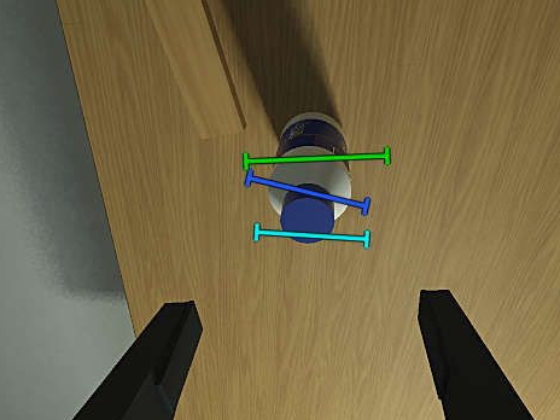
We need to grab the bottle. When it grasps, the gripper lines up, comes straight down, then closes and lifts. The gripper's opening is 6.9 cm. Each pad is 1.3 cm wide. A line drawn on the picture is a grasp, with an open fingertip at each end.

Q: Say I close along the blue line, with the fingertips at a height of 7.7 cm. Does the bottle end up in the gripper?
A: Yes
